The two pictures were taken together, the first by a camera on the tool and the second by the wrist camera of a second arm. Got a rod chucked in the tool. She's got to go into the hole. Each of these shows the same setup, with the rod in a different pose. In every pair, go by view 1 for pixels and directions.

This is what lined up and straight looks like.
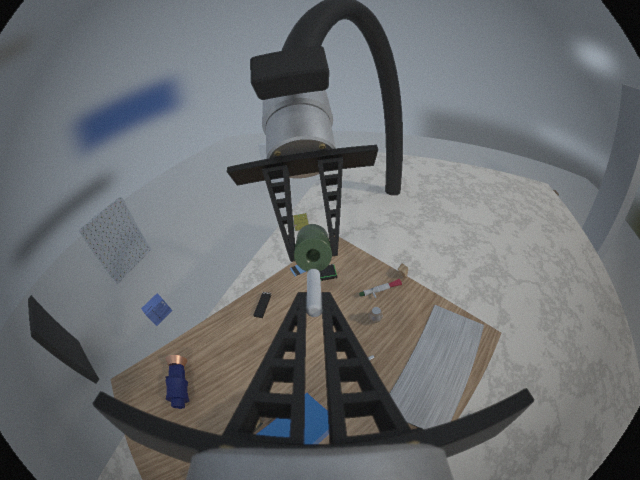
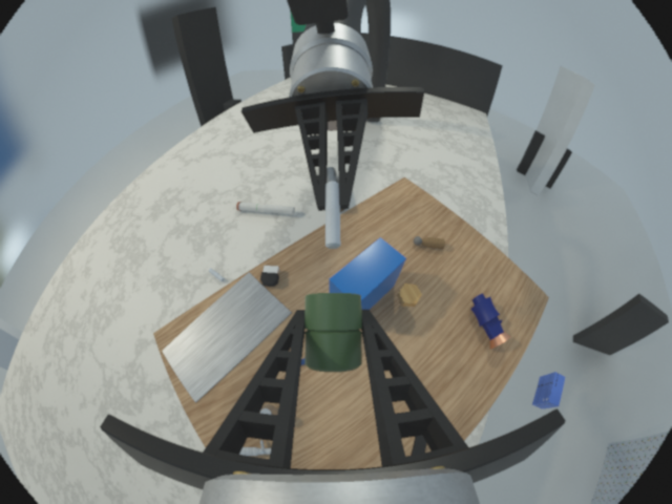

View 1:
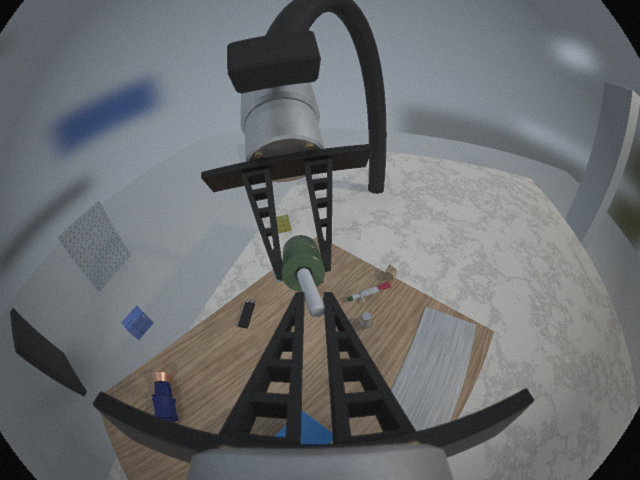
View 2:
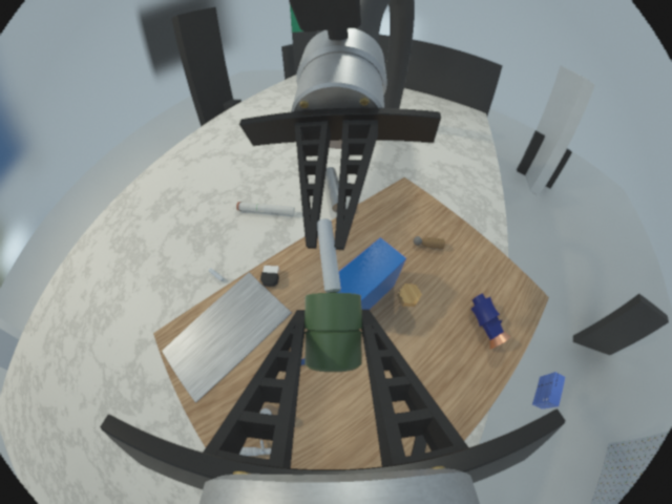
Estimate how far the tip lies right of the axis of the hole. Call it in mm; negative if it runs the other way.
0

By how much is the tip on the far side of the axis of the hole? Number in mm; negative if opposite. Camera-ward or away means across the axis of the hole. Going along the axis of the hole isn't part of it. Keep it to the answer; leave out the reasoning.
-2

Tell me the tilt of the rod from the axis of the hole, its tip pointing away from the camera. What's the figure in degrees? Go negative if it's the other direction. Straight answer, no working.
-1.4
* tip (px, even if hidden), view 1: (303, 273)

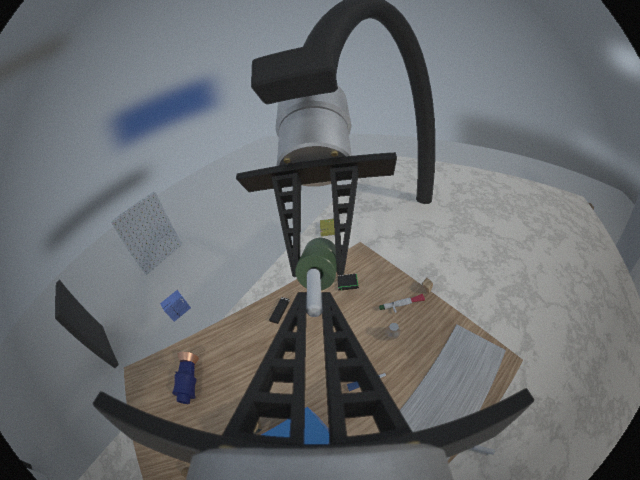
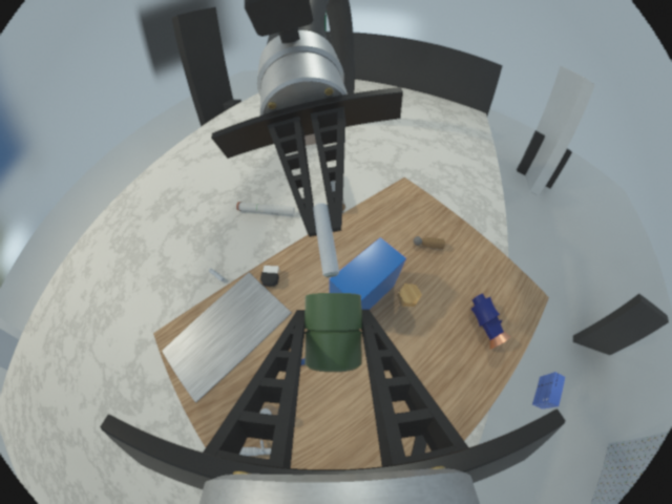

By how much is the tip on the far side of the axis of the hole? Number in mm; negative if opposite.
-5
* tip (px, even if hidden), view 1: (313, 273)

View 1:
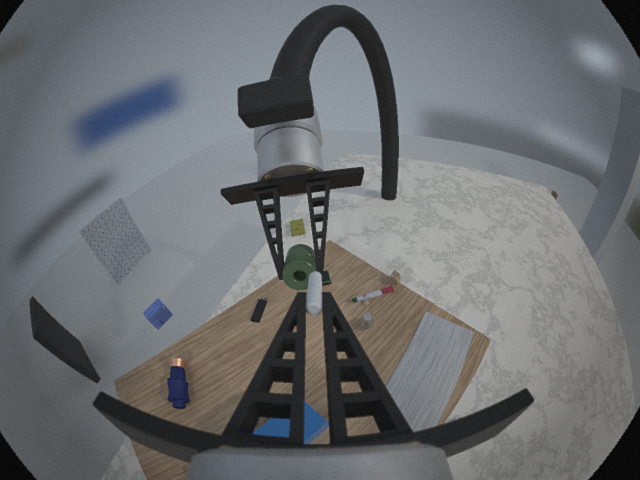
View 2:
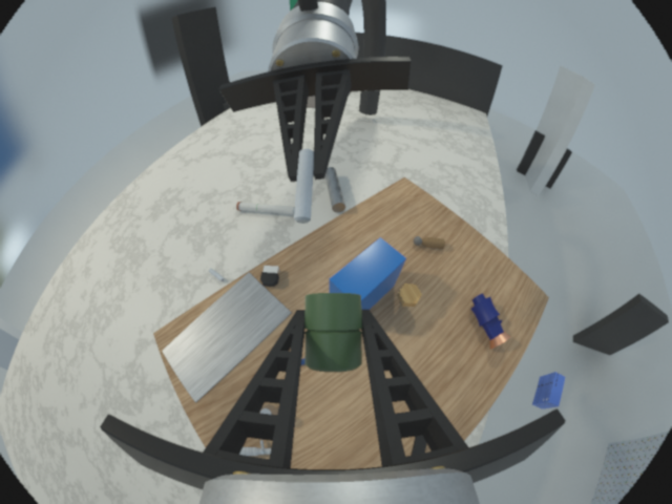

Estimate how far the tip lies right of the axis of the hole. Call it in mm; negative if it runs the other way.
10

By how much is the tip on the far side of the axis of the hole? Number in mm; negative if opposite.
-18

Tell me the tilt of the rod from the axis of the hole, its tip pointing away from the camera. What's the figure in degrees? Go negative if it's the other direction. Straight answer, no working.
5.5
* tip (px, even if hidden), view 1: (315, 276)

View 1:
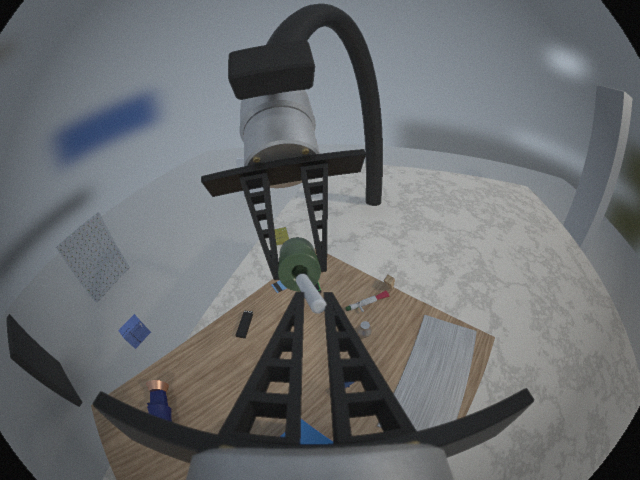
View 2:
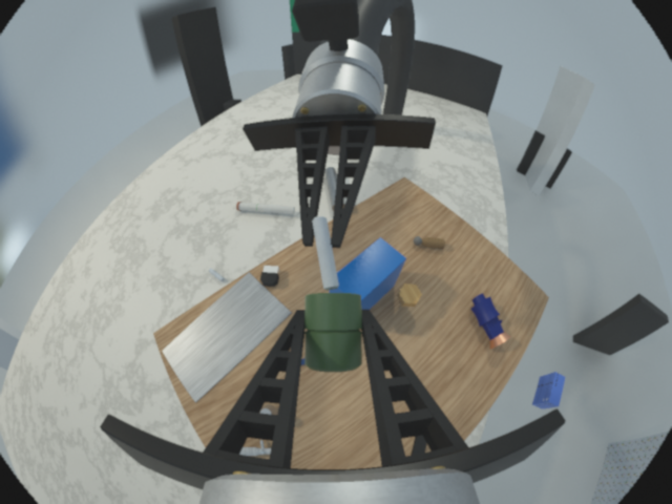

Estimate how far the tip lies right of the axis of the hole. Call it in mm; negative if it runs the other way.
1

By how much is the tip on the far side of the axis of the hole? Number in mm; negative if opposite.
2

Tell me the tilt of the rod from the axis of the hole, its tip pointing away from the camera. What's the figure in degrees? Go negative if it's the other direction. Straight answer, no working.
4.8
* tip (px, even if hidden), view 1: (301, 279)

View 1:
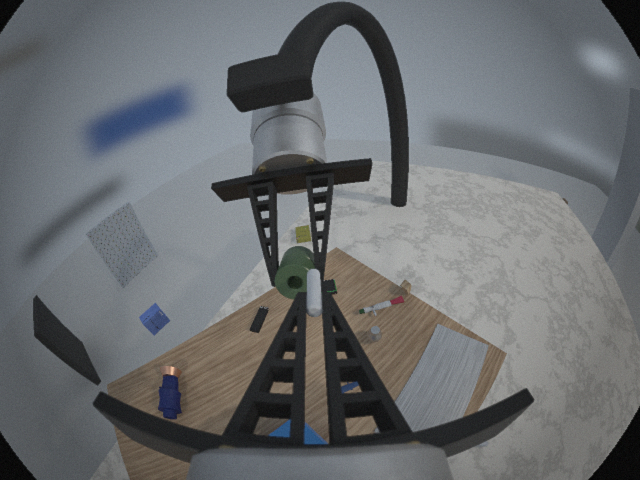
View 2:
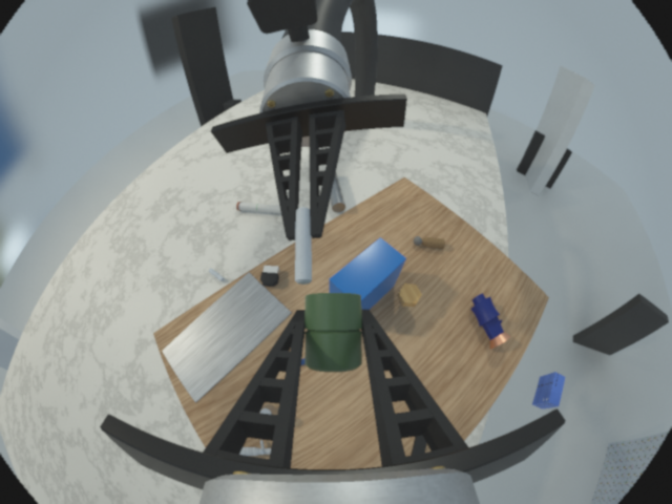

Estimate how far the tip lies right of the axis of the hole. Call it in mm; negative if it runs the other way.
10

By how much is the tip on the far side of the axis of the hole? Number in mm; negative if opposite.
-11

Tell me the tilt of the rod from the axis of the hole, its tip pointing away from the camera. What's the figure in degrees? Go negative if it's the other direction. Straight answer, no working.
-1.7
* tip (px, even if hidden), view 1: (313, 273)
